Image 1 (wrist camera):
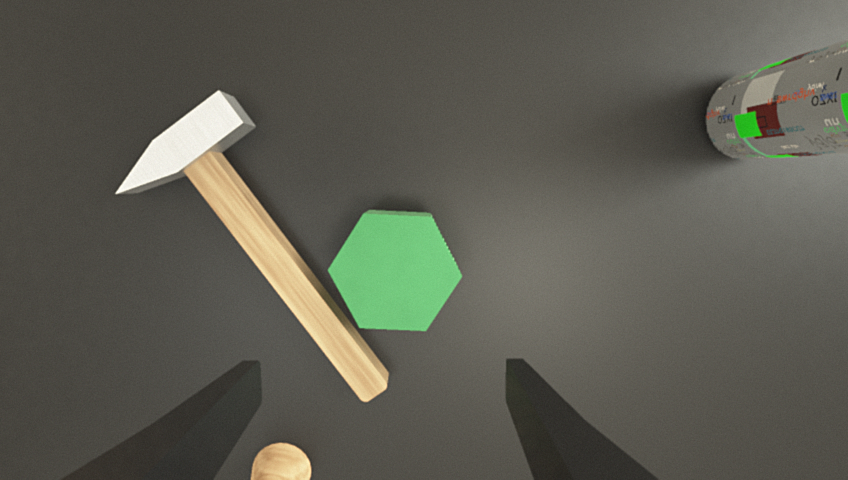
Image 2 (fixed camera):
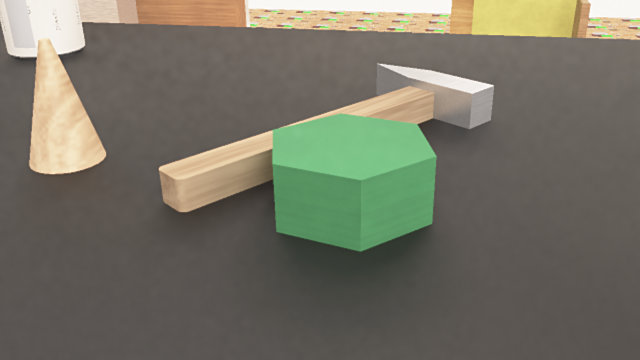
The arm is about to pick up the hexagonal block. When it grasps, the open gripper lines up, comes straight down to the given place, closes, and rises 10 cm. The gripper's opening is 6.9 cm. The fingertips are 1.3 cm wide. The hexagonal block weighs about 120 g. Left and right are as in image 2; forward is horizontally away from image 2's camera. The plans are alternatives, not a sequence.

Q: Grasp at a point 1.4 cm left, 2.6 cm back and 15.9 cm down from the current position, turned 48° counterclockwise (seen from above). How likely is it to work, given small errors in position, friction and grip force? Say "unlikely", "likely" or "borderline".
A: borderline

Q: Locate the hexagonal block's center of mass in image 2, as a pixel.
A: [349, 175]

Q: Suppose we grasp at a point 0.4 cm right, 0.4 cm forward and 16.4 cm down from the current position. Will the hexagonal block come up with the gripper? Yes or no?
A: No
